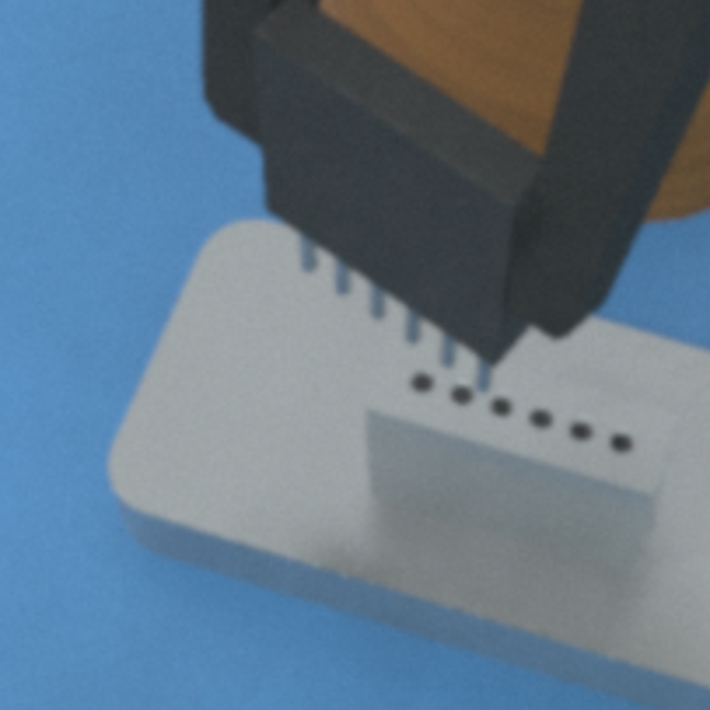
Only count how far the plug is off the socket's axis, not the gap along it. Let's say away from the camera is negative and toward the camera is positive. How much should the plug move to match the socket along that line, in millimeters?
+2.5 mm
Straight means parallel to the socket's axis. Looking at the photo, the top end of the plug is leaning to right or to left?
right
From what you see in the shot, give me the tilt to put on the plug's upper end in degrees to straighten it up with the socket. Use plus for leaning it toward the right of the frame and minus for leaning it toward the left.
-2.2°
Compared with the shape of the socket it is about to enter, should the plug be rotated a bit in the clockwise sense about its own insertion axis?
No
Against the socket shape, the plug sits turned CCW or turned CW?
CW
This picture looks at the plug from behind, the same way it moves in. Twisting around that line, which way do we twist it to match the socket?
Counterclockwise.
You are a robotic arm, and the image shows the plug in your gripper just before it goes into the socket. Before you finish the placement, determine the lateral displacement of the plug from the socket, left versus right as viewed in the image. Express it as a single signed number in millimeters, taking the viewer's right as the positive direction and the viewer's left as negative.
-10.5 mm
